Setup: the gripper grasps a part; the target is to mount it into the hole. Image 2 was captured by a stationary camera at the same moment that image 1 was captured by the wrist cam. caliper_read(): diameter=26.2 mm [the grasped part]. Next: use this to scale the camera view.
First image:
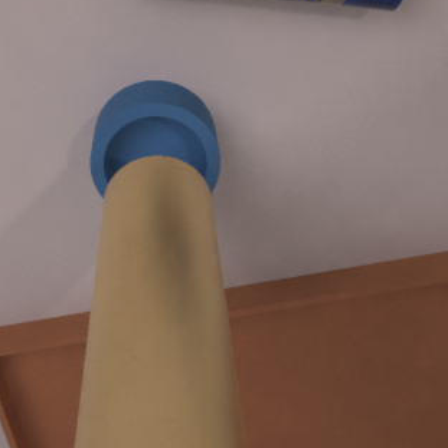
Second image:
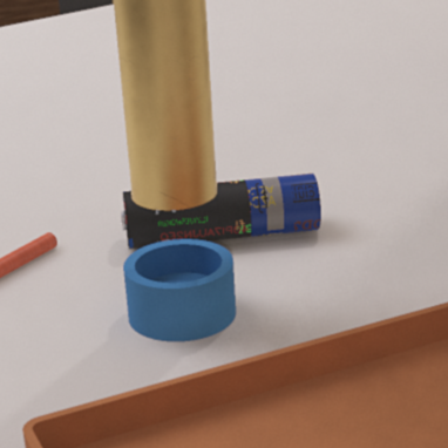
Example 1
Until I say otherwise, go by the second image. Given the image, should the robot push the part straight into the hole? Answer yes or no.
Yes. It's lined up and straight, so slide it straight in.
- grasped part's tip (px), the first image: (157, 205)
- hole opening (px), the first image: (155, 165)
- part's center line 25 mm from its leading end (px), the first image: (158, 257)
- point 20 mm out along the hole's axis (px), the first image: (155, 198)
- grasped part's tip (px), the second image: (174, 193)
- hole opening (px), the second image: (178, 262)
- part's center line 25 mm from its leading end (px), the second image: (168, 115)
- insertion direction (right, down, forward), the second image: [0.07, 0.89, 0.45]
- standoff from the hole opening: 23.8 mm
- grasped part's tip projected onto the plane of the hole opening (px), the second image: (179, 262)
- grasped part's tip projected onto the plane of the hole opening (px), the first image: (157, 165)
